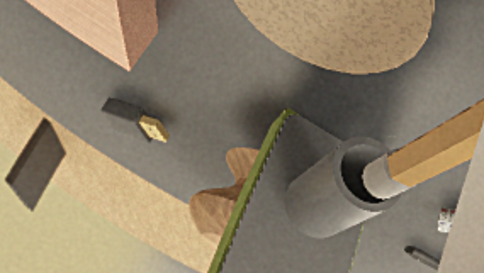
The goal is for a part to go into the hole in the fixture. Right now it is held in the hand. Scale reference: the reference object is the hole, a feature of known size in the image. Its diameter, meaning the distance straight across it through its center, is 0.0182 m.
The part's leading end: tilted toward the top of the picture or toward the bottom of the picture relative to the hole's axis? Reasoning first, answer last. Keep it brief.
Leading end at (378, 180)
30 mm back along its center line: (436, 150)
If it were straight, that would be at (437, 146)
The difference has a component of 3.4 px toward the bottom of the picture
At about 4.33 px/mm, that's 3.4 / 4.33 = 0.8 mm
Its tail end leans asin(0.8 / 30) = 2° that way, so its leading end points toward the top of the picture
Final answer: Up

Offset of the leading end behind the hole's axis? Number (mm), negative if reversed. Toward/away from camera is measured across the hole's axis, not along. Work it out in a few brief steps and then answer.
Leading end at (378, 180), hole at (369, 173)
Gap along the axis ≈ 10.4 mm
Pushed straight in, it lands at (362, 190)
Its miss has a component of 14.3 px toward the viewer
Scale that way ≈ 2.84 px/mm
Offset = 14.3 / 2.84 = 5.0 mm
Final answer: -5.0

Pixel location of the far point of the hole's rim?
(390, 160)

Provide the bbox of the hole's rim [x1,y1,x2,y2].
[340, 144, 396, 203]

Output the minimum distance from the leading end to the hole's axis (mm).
5.9 mm
